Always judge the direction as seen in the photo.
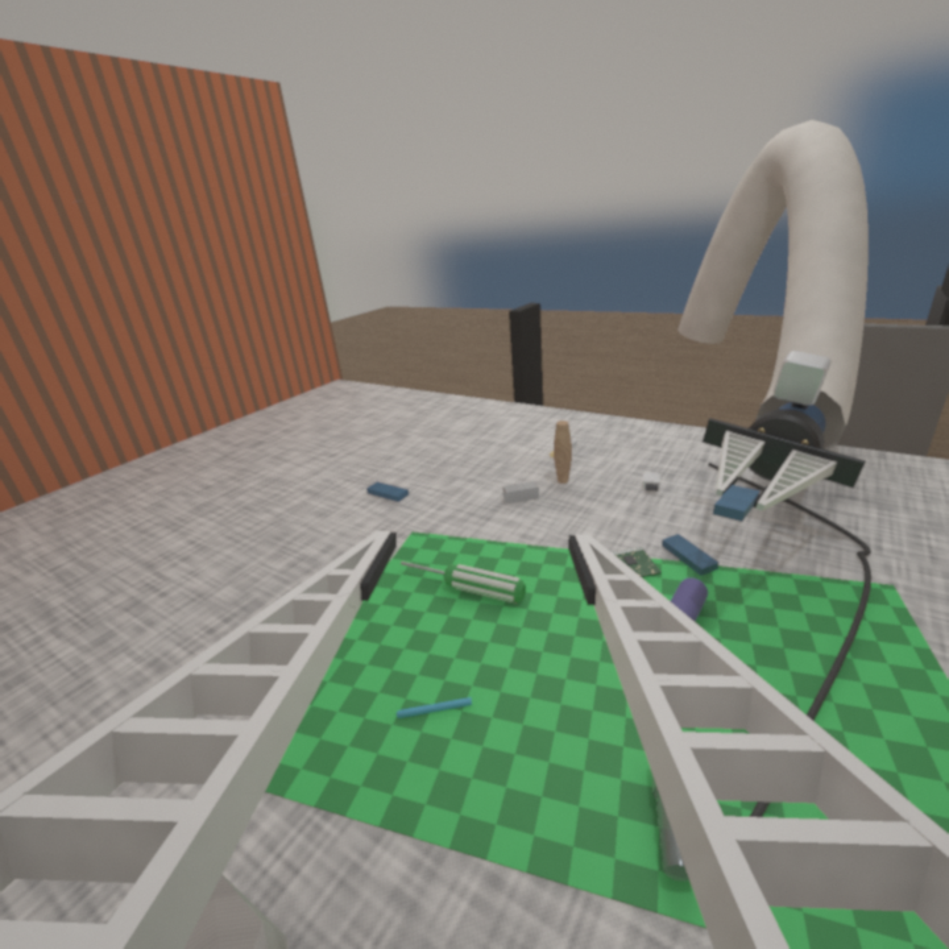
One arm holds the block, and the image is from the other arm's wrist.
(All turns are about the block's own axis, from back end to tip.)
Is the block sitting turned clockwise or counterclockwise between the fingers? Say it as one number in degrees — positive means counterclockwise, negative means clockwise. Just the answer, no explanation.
+7
